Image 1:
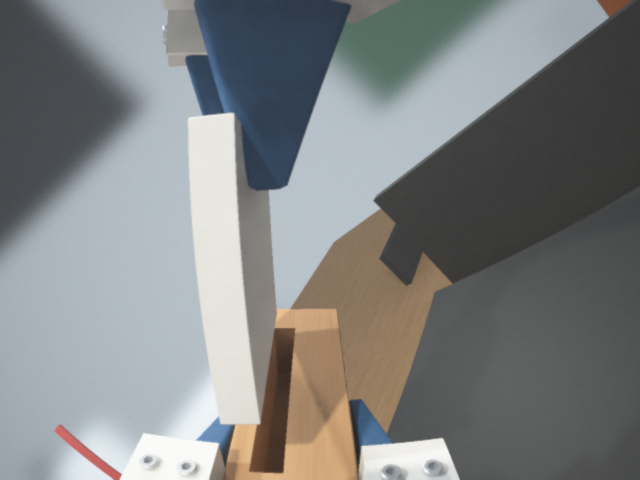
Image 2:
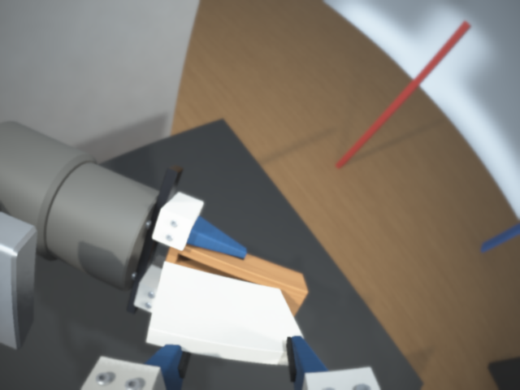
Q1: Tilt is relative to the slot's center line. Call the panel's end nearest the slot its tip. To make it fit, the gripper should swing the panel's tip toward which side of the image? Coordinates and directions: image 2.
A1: Right
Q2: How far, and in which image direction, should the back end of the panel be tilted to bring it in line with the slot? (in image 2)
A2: 10° to the left
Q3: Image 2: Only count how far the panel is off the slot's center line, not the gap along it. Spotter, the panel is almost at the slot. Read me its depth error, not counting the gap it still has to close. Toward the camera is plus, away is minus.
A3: +4.5 mm
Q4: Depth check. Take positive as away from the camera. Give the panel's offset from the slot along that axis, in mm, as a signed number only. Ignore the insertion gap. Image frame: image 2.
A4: -4.5
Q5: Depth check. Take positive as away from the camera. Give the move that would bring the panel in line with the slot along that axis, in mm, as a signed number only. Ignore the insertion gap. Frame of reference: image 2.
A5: +4.5
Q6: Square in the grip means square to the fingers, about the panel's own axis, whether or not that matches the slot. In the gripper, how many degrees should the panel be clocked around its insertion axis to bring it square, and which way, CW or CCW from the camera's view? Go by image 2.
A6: 19° CCW
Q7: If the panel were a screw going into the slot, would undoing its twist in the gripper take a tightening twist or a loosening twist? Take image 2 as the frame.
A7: It would take a loosening twist of 19 degrees.
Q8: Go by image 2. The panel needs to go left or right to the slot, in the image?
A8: Right
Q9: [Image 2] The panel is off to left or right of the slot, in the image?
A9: Left
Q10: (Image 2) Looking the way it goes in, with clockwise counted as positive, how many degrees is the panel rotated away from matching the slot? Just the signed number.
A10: -3
